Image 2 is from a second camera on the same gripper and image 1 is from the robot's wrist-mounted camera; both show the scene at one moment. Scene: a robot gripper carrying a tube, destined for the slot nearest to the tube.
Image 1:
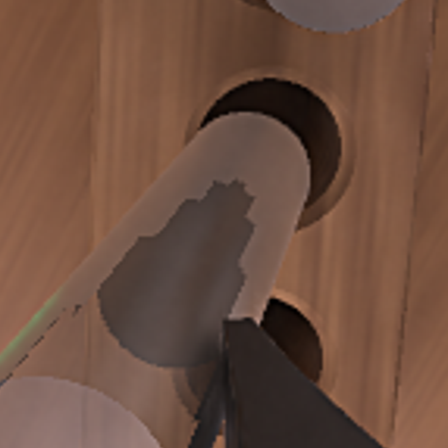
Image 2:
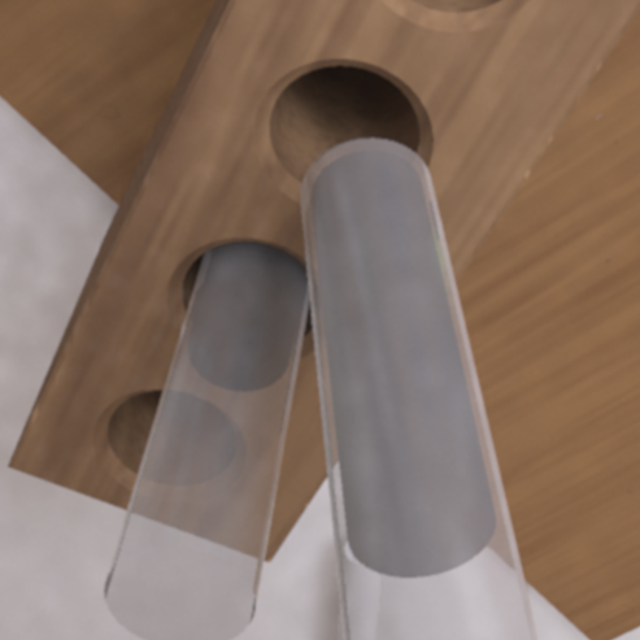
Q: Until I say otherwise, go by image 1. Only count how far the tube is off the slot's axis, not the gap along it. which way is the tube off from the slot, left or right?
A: left

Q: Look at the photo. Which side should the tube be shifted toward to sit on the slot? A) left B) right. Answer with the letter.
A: B

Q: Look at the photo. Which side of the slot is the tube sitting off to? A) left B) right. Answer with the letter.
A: A

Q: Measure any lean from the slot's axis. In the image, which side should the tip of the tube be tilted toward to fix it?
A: Left

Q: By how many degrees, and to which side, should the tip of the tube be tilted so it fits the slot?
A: 10.6° to the left

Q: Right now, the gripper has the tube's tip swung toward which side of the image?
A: Right

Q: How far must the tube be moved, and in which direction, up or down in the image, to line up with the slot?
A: 1 mm up
